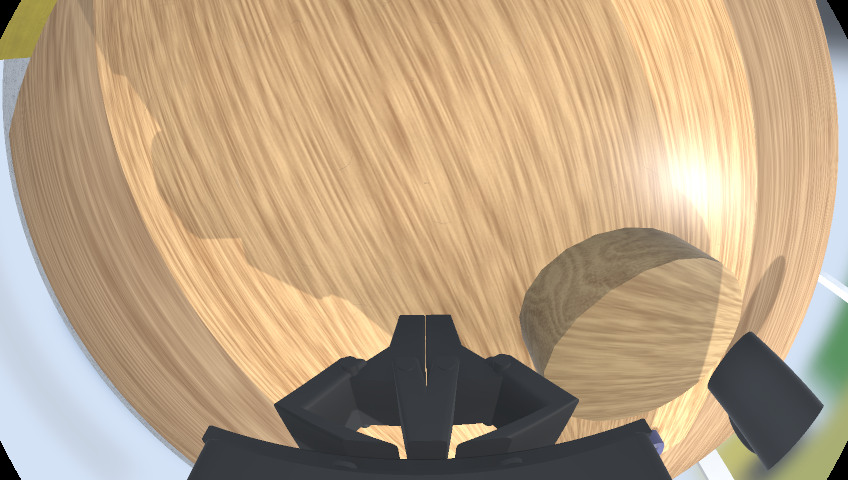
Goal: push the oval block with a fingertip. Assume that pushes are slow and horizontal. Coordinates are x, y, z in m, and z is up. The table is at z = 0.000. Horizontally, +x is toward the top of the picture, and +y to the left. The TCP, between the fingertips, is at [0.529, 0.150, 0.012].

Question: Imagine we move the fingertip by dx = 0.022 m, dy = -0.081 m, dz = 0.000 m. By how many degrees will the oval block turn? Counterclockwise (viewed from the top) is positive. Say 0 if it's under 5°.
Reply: -19

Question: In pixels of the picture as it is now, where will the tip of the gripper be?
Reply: [632, 279]

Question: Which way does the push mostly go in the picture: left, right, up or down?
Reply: right

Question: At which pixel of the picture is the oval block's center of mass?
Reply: [651, 332]
